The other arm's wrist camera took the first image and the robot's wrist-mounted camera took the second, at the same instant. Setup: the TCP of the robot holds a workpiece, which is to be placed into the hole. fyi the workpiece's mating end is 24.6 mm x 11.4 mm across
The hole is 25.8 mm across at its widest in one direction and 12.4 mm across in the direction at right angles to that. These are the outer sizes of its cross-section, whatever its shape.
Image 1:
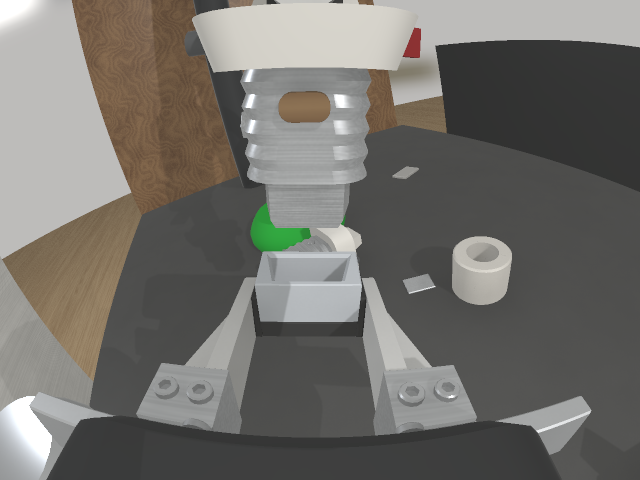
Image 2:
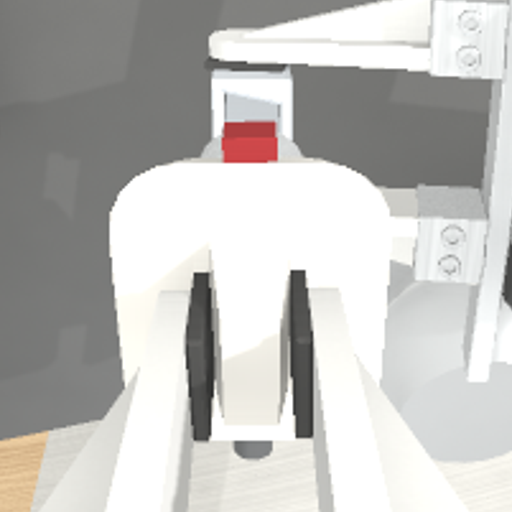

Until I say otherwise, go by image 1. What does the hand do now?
It's lined up and straight, so slide it straight in.
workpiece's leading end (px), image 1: x=307, y=219
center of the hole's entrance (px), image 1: x=308, y=266
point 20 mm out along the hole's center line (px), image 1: x=307, y=209
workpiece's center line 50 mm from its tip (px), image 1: x=305, y=34
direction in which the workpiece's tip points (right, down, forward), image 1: [0.00, 0.85, 0.52]
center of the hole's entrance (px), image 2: x=252, y=148
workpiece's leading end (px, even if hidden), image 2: x=252, y=177
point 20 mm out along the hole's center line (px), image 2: x=251, y=182
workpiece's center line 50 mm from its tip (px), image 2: x=251, y=301
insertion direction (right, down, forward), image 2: [-0.02, -0.38, 0.93]
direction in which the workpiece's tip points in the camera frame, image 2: [-0.02, -0.38, 0.93]
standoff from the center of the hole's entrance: 16.9 mm
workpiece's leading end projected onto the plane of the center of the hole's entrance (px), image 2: x=252, y=149
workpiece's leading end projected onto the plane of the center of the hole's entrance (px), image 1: x=308, y=266
